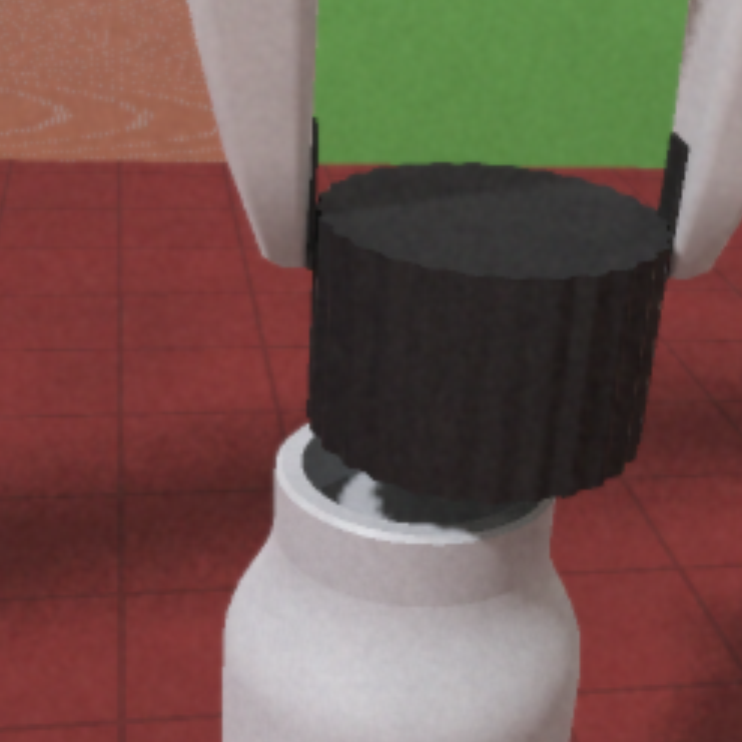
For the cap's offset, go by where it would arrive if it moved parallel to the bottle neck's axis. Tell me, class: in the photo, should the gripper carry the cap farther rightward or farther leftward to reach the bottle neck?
It should carry it farther leftward.
